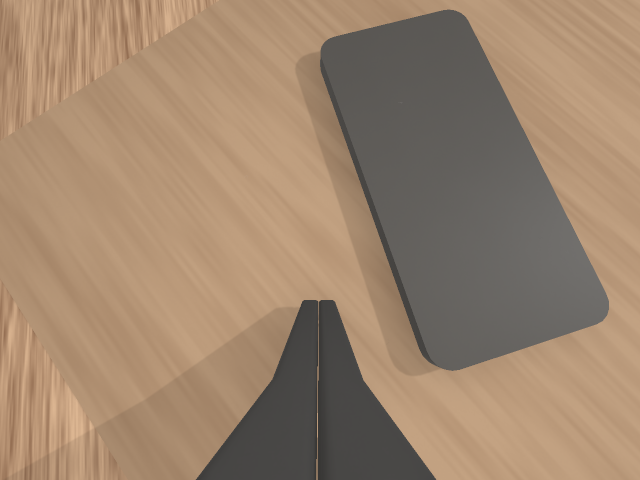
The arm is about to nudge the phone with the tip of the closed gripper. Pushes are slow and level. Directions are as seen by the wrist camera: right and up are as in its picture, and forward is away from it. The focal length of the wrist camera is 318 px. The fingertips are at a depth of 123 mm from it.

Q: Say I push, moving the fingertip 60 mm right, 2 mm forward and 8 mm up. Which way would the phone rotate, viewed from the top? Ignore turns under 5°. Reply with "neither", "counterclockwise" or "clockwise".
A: counterclockwise

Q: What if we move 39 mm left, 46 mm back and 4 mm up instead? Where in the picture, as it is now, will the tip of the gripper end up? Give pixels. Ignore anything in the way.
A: (158, 331)
